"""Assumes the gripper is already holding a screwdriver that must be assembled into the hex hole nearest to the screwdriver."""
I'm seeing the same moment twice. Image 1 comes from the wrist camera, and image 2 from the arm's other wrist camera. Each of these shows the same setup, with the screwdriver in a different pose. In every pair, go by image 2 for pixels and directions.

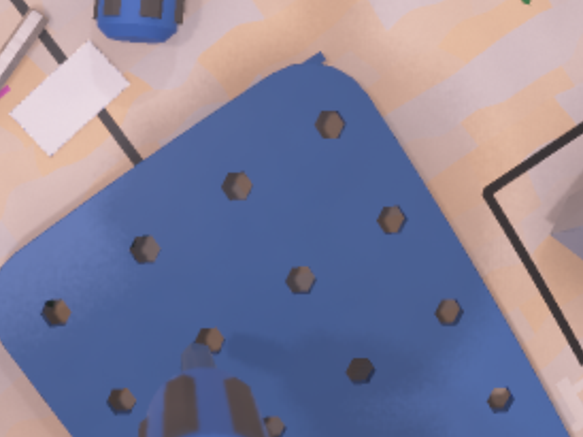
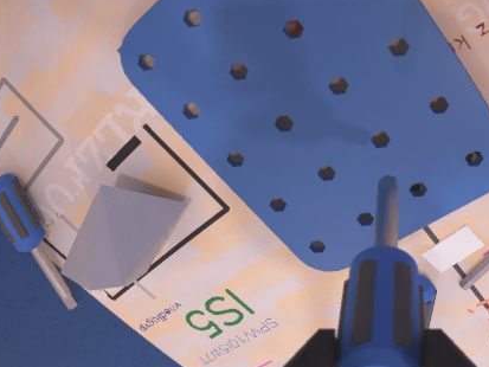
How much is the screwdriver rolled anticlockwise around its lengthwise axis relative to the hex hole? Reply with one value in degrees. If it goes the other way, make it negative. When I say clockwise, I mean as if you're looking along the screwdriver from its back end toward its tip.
-16.0

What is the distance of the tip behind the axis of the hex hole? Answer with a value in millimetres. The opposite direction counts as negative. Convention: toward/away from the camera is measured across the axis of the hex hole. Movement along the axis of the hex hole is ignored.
+3.2

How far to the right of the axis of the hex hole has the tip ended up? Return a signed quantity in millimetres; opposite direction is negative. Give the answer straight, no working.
+3.6
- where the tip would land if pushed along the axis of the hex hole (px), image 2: [388, 146]

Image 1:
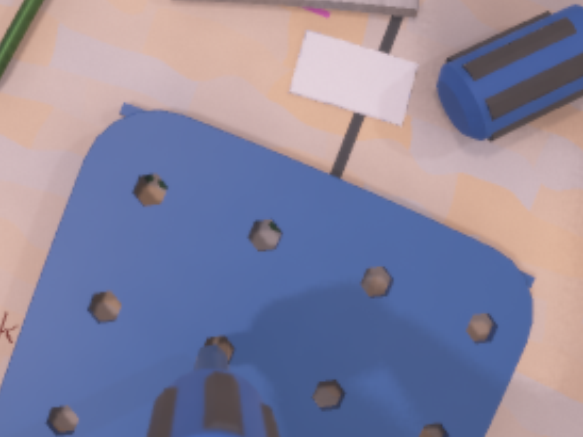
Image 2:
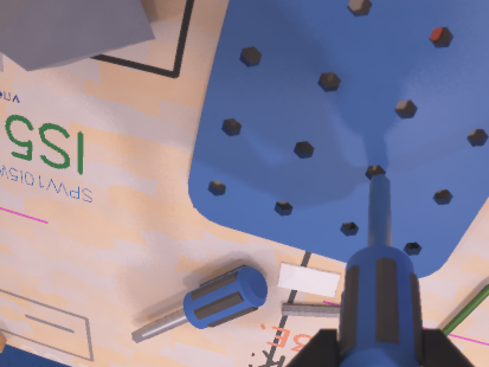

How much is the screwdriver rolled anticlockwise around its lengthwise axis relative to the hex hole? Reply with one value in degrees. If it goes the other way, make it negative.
+3.5

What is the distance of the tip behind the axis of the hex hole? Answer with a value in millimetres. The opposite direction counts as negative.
-0.8

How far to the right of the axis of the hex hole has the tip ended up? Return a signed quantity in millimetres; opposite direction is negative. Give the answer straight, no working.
+1.8
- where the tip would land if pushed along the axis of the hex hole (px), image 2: [379, 172]

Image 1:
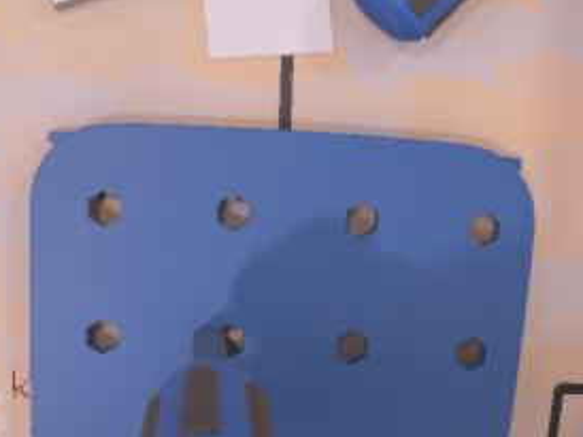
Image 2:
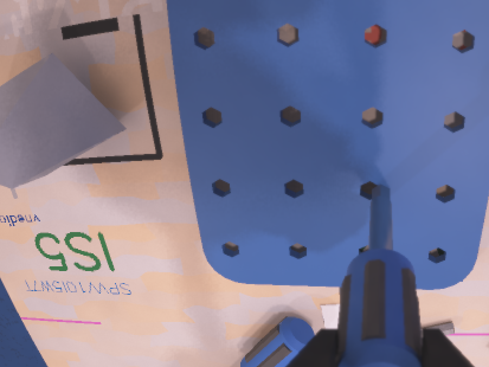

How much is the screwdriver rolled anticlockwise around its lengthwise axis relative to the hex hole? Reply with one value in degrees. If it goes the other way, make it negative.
+4.0

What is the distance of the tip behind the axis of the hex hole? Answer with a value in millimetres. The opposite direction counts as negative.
+0.7

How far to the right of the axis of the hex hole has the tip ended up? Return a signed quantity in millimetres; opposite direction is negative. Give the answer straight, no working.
+4.5
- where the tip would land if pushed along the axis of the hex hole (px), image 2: [381, 192]

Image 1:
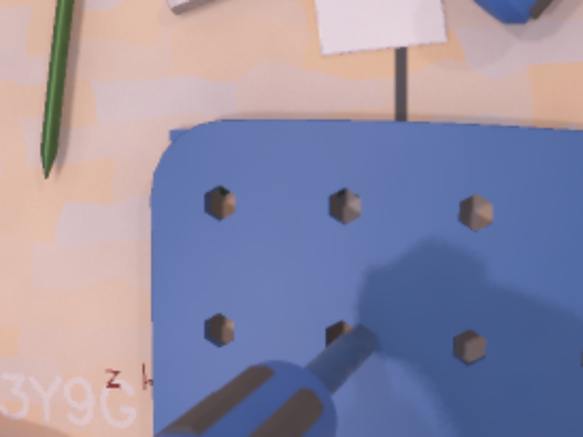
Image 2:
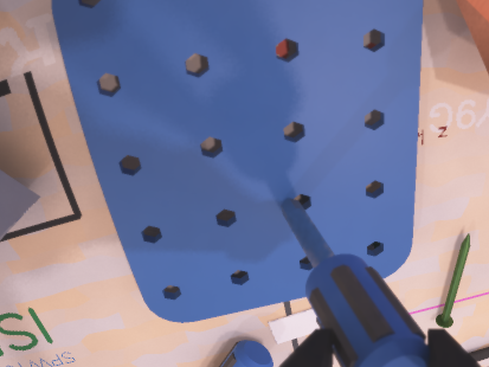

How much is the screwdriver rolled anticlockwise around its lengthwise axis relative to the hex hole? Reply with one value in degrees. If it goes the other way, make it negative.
0.0

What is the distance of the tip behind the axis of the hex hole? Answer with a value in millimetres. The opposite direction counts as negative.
-0.9

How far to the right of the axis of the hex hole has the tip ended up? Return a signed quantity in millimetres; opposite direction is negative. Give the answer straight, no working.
-4.8
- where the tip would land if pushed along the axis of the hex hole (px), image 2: [289, 205]

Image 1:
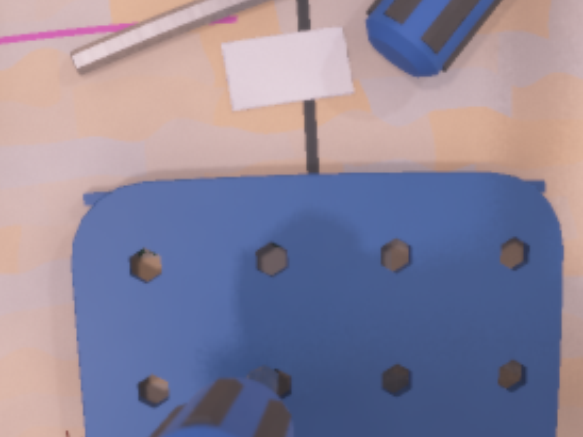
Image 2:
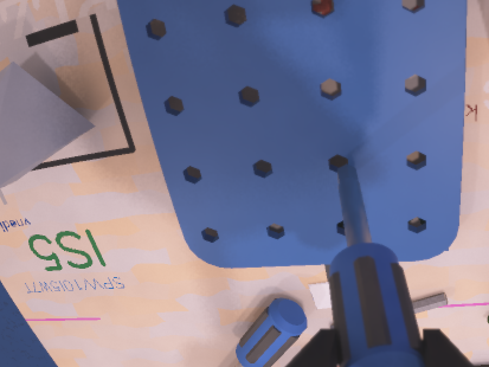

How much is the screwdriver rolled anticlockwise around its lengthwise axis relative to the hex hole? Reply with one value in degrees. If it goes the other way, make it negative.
-5.3

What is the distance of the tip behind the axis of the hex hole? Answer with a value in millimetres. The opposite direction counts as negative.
+1.5

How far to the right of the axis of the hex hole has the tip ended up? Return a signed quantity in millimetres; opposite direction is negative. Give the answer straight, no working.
+3.5
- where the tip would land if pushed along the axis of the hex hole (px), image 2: [346, 168]

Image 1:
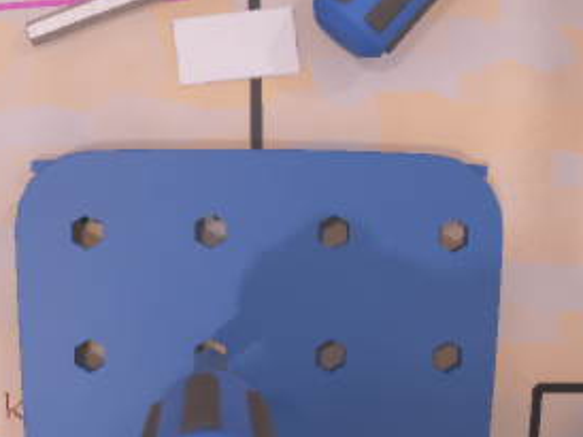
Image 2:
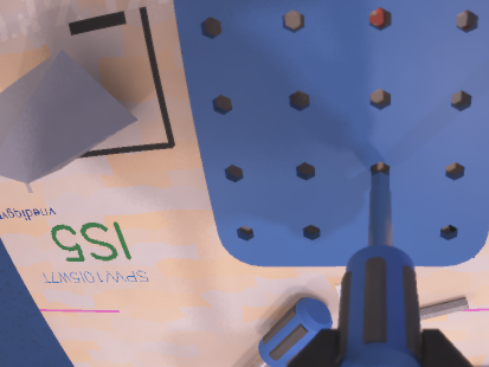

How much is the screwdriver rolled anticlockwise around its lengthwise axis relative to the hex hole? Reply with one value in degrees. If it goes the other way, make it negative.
0.0

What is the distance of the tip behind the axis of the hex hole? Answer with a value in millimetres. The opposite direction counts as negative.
0.0

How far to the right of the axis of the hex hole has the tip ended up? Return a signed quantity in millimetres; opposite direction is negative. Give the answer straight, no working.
0.0
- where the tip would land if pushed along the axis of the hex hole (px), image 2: [380, 170]
